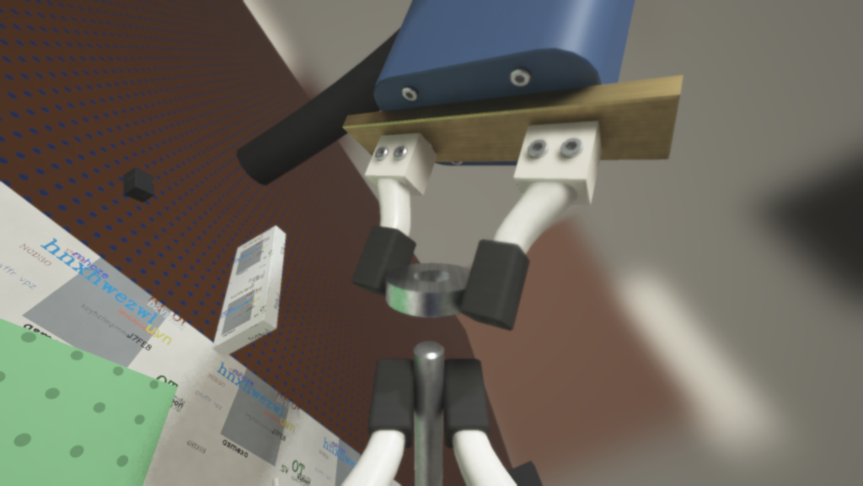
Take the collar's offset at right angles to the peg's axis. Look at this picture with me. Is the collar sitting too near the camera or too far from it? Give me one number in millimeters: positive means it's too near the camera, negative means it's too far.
-6.0 mm

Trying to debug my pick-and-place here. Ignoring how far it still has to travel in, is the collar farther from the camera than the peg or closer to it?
Farther

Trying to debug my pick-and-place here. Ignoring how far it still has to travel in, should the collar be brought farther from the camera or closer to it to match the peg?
Closer

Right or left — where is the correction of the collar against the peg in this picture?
Left

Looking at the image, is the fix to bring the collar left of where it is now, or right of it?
The fix is to bring it left.
